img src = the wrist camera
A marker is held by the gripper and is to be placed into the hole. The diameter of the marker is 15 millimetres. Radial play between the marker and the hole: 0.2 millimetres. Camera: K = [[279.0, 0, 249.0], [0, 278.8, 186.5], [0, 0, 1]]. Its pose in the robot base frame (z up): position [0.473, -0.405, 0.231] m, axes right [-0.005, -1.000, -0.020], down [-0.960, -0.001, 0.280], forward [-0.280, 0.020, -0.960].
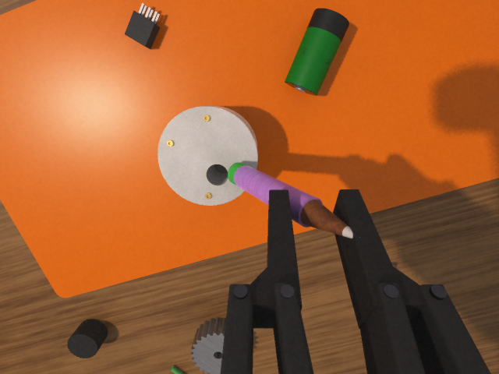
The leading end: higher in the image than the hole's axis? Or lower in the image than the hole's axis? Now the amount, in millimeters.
2.9 mm higher
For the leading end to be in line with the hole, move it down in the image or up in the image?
Down
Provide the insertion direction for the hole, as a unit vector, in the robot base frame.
[0.00, 0.00, -1.00]
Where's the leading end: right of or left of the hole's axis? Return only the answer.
Right
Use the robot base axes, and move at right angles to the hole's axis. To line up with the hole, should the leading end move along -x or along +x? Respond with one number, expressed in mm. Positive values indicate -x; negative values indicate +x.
2.9
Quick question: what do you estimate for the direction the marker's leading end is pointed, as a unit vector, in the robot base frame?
[0.06, 0.53, -0.85]
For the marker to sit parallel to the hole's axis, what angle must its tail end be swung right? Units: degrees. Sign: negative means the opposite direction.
-32
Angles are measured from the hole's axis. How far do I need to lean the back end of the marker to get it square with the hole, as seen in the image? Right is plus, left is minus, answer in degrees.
-32°
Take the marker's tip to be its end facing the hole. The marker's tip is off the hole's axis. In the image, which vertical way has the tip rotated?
Up
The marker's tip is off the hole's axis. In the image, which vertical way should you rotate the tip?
Down
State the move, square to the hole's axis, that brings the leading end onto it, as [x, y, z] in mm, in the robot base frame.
[-2.9, 14.0, 0.0]
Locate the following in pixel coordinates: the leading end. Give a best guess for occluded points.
[236, 172]
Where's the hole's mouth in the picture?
[217, 175]
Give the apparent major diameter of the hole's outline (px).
22
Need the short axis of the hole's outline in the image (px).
21
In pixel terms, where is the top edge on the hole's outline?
[216, 164]
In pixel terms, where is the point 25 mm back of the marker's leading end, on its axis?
[256, 183]
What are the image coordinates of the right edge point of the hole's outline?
[228, 175]
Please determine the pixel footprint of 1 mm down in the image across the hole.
1.4
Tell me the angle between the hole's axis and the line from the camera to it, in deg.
16
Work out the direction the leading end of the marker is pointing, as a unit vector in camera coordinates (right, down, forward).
[-0.51, -0.30, 0.81]
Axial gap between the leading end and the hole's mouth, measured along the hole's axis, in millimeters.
Hard to tell at this size: probably 1 to 22 mm. A closer look would help.
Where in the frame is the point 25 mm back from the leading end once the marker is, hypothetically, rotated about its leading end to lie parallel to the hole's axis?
[234, 182]
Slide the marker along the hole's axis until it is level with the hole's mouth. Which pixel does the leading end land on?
[237, 171]
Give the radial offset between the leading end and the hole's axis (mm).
14.3
